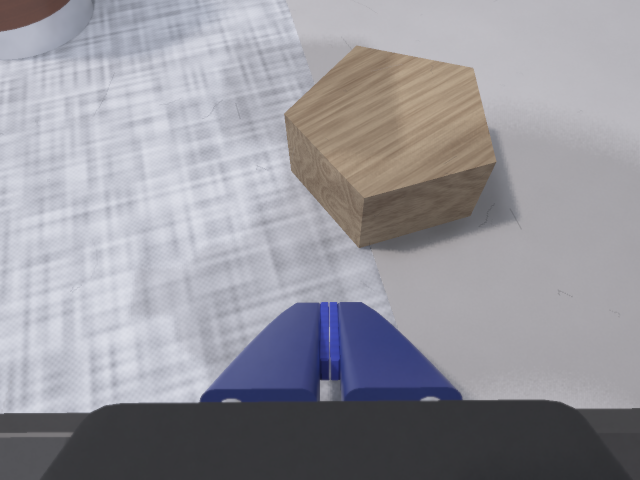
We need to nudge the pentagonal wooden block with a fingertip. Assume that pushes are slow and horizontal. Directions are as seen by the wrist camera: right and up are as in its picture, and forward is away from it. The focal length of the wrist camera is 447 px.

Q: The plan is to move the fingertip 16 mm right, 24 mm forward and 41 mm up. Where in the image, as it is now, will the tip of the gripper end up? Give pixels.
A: (375, 181)

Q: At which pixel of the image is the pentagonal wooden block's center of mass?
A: (389, 143)

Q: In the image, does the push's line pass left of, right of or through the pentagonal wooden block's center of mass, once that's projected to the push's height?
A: Through it

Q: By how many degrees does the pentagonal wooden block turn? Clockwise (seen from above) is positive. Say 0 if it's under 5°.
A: 0

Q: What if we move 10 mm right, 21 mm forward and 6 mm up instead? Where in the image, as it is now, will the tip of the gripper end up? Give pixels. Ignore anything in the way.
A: (356, 282)
